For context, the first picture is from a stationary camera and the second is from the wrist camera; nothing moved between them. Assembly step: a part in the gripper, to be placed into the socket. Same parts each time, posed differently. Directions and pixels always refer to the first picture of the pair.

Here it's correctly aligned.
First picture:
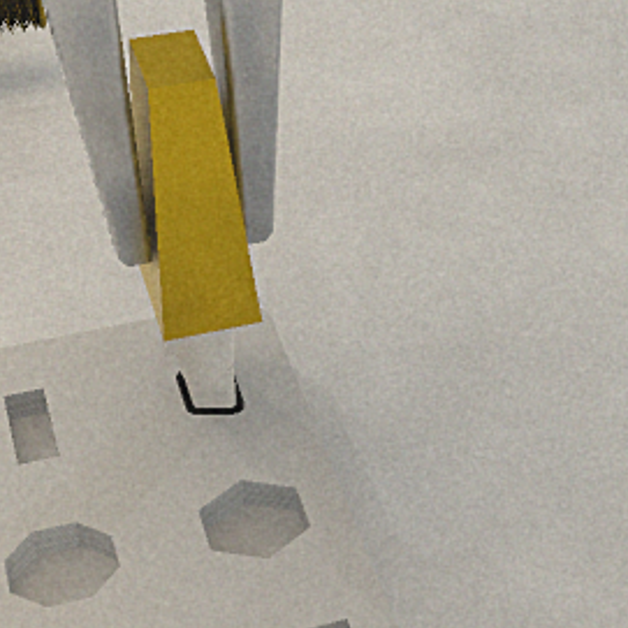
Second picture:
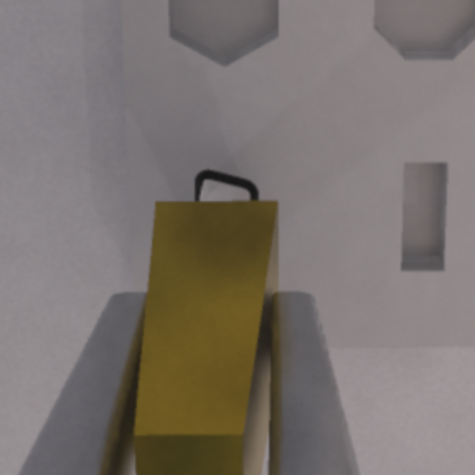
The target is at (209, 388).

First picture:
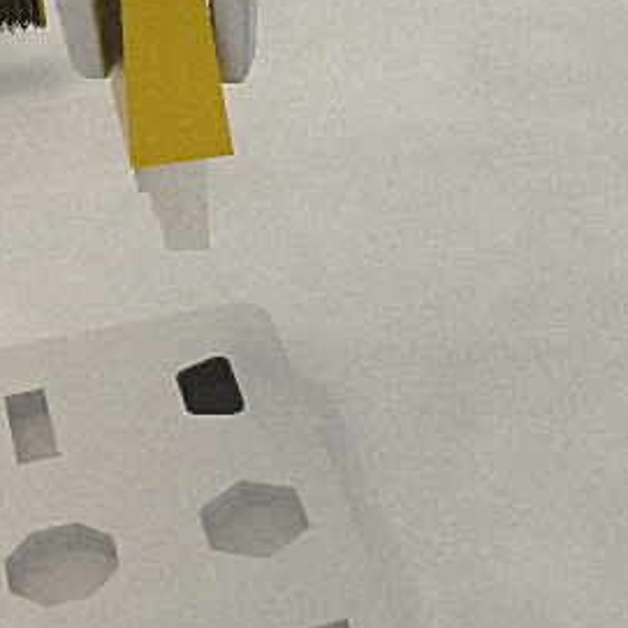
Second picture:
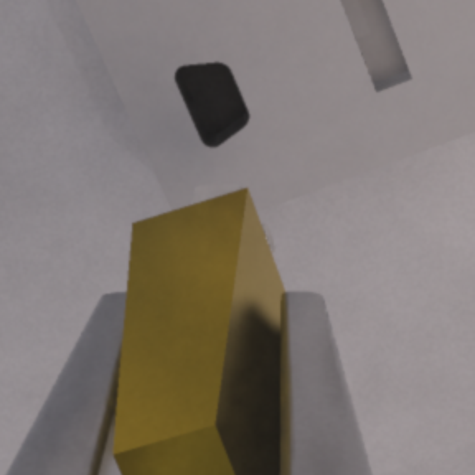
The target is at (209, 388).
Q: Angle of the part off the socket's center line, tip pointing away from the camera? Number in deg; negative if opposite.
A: 0.1

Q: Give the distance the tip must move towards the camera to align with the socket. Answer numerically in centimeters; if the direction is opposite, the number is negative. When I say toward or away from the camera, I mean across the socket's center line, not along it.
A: 1.08

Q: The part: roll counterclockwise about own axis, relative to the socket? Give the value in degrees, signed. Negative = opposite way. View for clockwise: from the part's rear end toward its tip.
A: -3.2

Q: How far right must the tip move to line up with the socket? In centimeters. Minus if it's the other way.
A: 0.12
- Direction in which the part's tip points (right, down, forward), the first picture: [-0.05, 0.77, 0.63]
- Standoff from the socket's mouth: 2.52 cm

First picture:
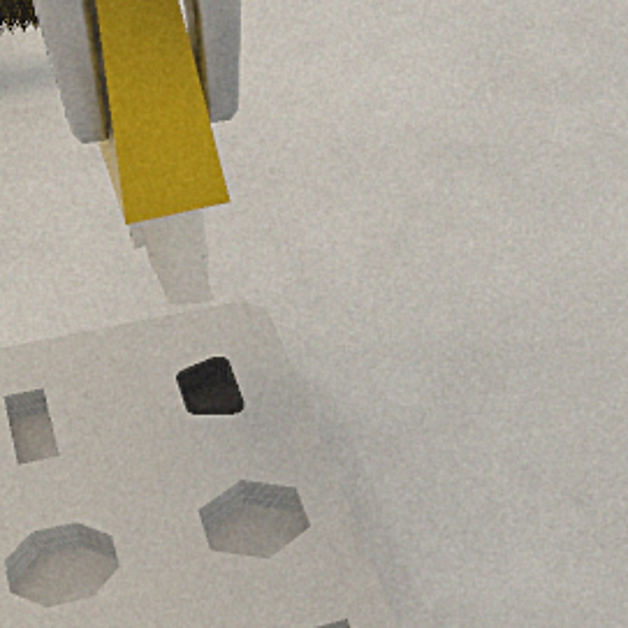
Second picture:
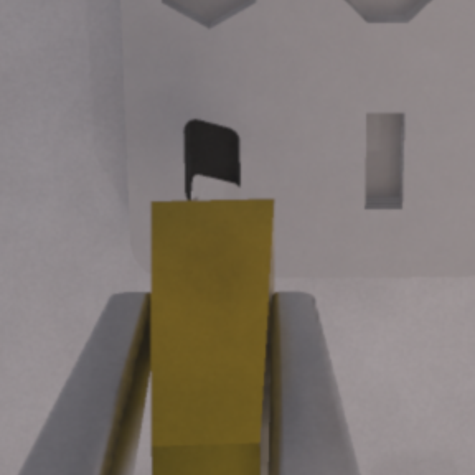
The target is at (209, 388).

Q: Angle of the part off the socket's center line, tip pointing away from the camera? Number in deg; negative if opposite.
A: -1.2

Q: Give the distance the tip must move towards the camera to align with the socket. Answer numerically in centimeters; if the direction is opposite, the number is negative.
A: -0.11

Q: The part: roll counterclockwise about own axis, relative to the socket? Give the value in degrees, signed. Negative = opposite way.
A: 0.0

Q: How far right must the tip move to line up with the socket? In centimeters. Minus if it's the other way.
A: 0.21
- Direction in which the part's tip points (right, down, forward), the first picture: [0.01, 0.78, 0.63]
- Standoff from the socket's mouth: 2.33 cm

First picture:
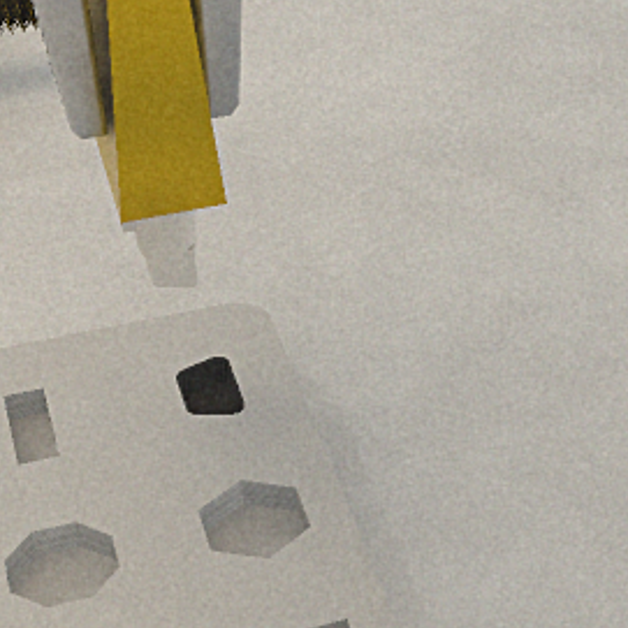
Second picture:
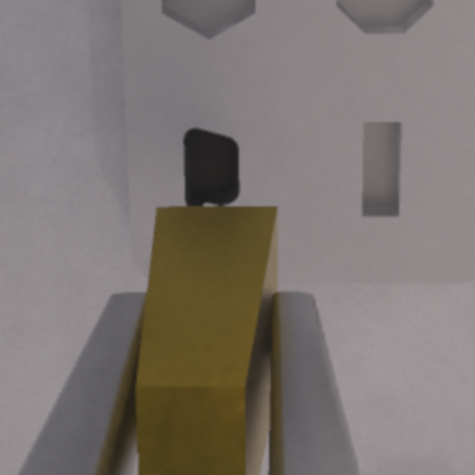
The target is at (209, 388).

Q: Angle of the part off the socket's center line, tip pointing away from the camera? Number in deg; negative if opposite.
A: 7.3

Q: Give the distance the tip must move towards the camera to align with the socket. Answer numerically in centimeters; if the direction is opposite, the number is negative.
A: 0.11

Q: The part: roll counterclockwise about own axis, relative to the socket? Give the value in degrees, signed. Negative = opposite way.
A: 0.0

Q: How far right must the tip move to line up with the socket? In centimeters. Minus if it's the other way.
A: 0.40
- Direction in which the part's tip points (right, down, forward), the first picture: [-0.08, 0.69, 0.72]
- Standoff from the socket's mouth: 2.60 cm

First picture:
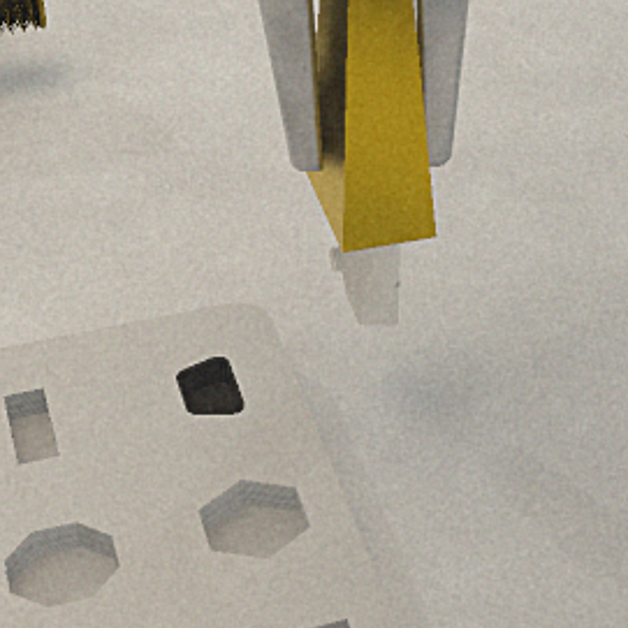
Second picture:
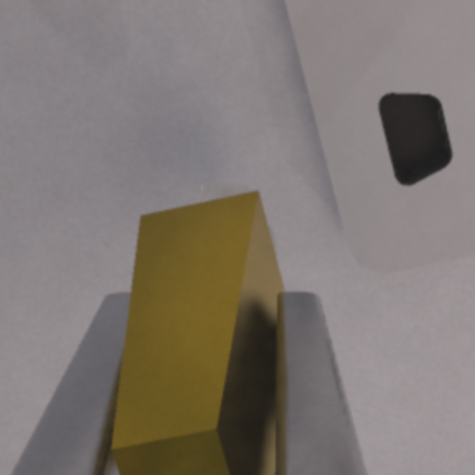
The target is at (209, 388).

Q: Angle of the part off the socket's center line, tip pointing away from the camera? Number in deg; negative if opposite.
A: -0.2

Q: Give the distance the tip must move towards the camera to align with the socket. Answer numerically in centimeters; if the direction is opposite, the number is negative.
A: 0.88

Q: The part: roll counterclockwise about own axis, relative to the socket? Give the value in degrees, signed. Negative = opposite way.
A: -0.8

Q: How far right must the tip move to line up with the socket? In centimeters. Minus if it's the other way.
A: -2.83
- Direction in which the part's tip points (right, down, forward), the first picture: [-0.06, 0.78, 0.63]
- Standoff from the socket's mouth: 0.82 cm
